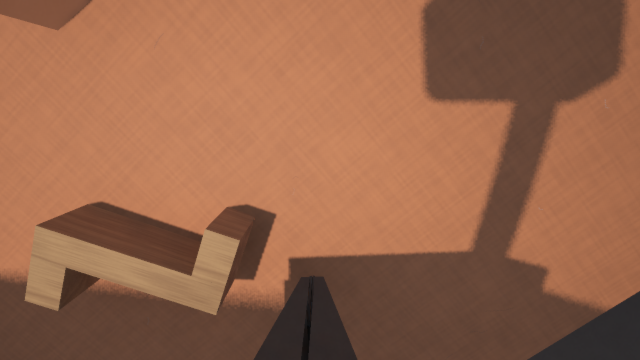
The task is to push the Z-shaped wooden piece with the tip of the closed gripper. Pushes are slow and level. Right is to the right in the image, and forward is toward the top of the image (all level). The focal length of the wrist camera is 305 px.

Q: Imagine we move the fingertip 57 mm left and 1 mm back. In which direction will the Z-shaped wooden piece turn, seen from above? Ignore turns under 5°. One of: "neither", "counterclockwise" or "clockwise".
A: clockwise

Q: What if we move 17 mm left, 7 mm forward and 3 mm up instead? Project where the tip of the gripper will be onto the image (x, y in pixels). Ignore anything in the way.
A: [277, 275]
